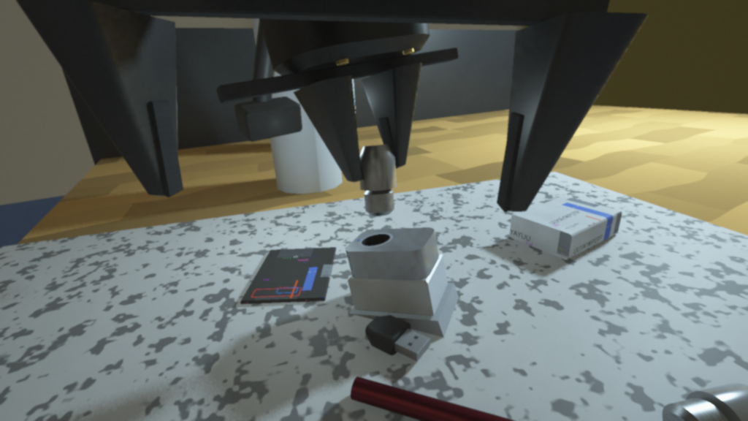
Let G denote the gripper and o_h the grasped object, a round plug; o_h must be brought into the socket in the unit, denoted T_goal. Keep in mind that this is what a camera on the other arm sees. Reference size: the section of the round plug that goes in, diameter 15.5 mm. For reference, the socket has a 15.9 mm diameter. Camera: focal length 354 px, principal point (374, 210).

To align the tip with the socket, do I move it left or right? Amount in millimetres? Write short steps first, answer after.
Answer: Tip at (380, 213), socket at (375, 239)
Gap along the axis ≈ 13.3 mm
Pushed straight in, it lands at (385, 236)
Its miss has a component of 9.8 px right
Scale that way ≈ 1.85 px/mm
Offset = 9.8 / 1.85 = 5.3 mm
=> 5.3 mm left
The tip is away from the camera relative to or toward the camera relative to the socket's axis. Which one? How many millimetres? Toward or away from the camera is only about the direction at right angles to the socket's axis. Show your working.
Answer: Tip at (380, 213), socket at (375, 239)
Gap along the axis ≈ 13.3 mm
Pushed straight in, it lands at (385, 236)
Its miss has a component of 1.0 px away from the camera
Scale that way ≈ 0.67 px/mm
Offset = 1.0 / 0.67 = 1.5 mm
=> 1.5 mm away
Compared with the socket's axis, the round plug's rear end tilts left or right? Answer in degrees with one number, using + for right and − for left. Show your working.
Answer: Tip at (380, 213)
30 mm back along its center line: (376, 157)
If it were straight, that would be at (368, 158)
The difference has a component of 8.3 px right
At about 1.95 px/mm, that's 8.3 / 1.95 = 4.3 mm
Its rear end leans asin(4.3 / 30) = 8° that way, so its tip points left
=> +8
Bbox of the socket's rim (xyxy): [361, 233, 390, 246]
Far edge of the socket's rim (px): (375, 234)
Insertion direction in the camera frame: [0.21, 0.93, 0.29]
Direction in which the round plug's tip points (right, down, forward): [0.07, 0.98, 0.20]
